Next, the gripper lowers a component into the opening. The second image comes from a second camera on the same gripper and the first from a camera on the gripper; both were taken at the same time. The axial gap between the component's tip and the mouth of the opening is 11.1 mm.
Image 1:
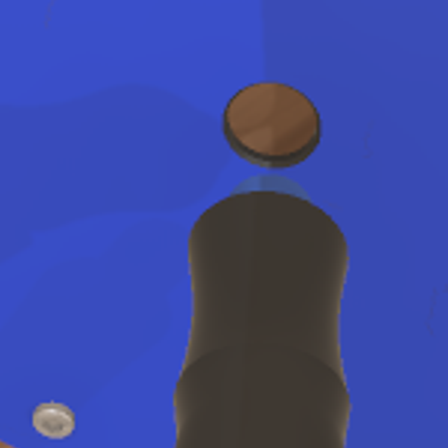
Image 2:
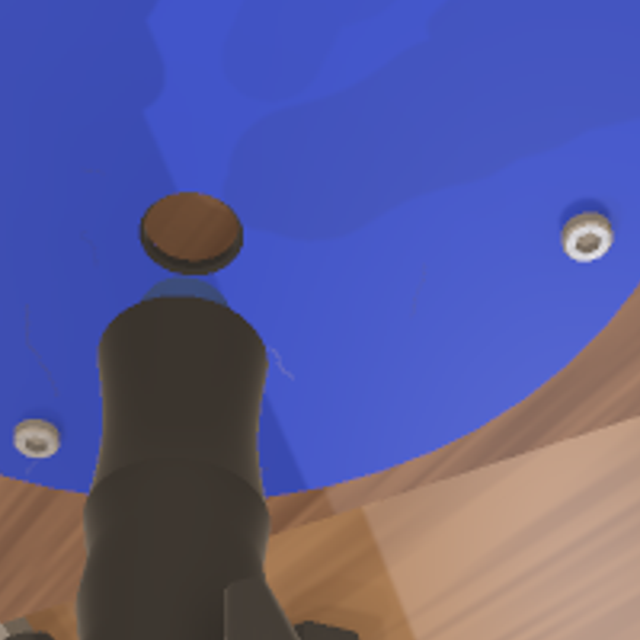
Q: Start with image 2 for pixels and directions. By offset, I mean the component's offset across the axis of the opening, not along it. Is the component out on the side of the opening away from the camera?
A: No

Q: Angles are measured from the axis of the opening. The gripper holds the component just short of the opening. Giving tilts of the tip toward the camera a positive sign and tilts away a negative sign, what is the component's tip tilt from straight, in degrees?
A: -2.6°

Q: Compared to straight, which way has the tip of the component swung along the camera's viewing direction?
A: Away from the camera

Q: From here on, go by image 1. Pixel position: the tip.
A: (270, 207)

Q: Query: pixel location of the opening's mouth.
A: (272, 126)

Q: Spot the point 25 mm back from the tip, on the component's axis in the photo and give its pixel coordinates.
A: (262, 409)

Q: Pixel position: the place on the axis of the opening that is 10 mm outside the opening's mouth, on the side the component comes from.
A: (268, 190)

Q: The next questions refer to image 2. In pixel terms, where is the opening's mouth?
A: (191, 235)

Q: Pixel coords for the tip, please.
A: (185, 312)

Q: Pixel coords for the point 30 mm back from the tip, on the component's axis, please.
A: (175, 577)

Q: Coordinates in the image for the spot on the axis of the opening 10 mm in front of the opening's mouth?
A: (191, 312)

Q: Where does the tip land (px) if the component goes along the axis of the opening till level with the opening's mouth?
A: (185, 226)

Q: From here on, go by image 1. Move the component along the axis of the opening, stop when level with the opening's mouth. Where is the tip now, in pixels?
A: (274, 136)

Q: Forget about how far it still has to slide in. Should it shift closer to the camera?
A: Yes

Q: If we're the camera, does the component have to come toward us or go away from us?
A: toward us
